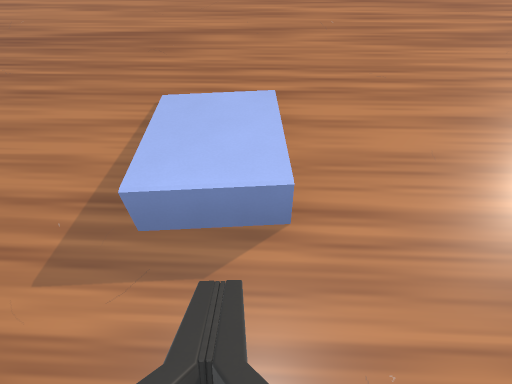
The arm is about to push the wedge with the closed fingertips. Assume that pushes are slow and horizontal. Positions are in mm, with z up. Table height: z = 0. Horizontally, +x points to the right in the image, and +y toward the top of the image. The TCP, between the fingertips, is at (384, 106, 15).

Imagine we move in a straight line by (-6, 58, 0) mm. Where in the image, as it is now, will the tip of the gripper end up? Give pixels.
(214, 161)

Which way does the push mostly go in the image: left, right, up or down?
up

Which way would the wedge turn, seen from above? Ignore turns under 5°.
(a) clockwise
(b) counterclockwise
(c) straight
c
